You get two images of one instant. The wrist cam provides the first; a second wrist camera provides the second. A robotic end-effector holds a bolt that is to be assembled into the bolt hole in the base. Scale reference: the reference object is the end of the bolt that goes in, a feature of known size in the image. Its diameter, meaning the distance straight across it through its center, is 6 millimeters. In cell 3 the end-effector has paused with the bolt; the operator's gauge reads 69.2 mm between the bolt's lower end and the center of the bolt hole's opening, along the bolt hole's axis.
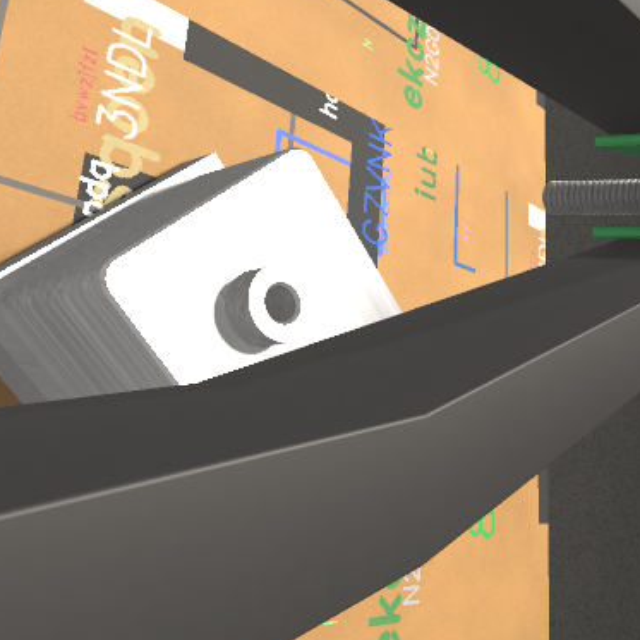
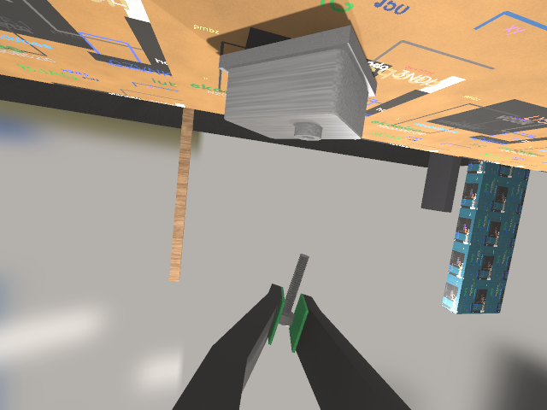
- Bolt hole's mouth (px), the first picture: (283, 303)
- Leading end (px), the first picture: (551, 197)
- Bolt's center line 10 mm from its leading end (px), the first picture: (600, 197)
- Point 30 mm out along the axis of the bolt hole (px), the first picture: (399, 277)
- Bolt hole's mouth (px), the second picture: (307, 137)
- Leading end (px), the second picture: (304, 255)
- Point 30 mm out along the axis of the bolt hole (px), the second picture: (300, 188)
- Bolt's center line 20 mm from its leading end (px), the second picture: (294, 287)
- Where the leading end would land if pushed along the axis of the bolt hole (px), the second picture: (320, 137)
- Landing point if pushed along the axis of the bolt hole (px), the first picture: (255, 270)

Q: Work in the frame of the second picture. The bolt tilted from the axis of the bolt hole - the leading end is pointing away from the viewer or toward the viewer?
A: Away

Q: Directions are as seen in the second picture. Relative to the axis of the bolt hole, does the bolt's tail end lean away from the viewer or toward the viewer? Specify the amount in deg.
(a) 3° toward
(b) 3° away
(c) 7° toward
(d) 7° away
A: c

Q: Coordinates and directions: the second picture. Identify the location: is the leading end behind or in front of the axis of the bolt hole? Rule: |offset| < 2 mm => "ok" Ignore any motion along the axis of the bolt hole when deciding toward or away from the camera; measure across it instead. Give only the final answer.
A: In front

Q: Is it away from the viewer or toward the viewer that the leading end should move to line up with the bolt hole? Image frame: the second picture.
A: Away

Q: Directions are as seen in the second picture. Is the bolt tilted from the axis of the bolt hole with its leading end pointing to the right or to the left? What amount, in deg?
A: 11° right

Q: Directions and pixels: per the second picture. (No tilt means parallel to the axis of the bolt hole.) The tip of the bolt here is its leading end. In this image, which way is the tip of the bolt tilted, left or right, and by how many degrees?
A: Right, 11 degrees
